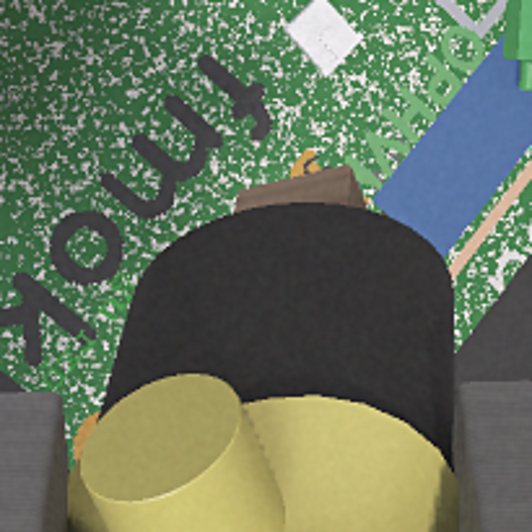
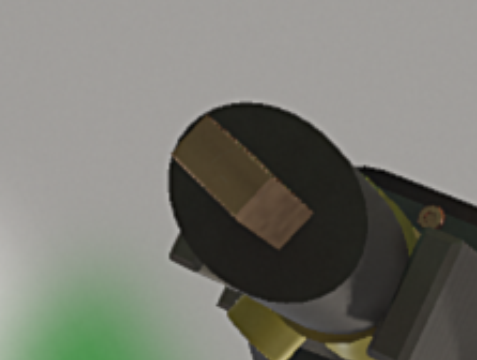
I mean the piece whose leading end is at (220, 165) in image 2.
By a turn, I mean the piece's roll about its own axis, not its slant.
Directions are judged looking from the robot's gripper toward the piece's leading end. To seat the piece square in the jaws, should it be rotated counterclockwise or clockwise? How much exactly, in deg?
19° clockwise
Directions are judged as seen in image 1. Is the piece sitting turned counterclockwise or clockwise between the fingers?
Counterclockwise
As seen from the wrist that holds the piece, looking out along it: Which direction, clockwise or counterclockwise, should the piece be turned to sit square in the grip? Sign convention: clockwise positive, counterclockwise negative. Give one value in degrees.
19
